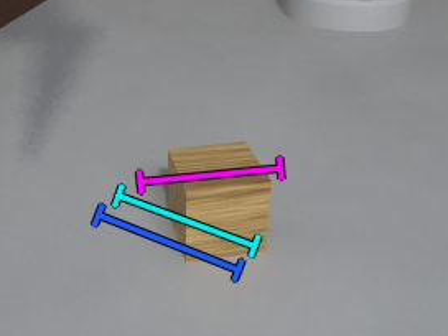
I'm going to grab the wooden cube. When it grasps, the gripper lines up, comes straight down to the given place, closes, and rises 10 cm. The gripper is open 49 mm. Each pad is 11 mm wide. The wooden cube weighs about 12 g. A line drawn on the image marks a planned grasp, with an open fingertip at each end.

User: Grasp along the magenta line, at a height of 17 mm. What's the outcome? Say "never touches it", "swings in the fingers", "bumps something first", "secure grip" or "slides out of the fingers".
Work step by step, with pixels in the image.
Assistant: Open fingertips: (140, 182) and (280, 168)
Way in: clear.
The fingers overlap it by 10 mm from their tips.
Width at the pads: 26 mm
Once gripped, the pads press on it head-on.
Weight: about 12 g
Center of mass: (216, 199), 11 mm horizontally from the middle of where it's gripped
The pads can hold that.
Answer: secure grip
